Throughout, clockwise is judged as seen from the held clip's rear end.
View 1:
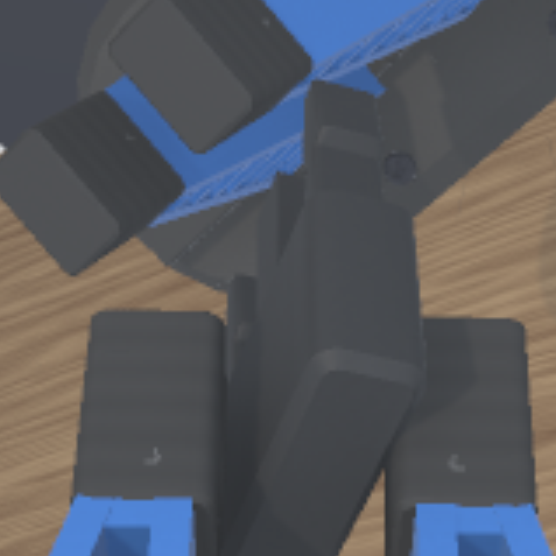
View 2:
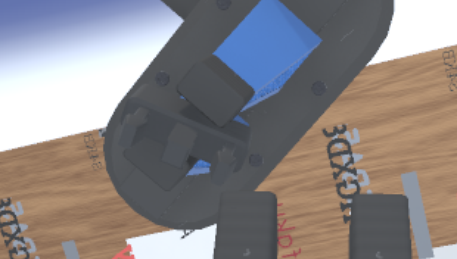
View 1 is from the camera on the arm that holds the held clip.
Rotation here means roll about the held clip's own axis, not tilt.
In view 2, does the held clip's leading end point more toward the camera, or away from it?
Toward
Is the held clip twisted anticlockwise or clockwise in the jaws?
Clockwise
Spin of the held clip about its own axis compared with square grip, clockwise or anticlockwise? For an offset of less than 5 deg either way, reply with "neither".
Clockwise
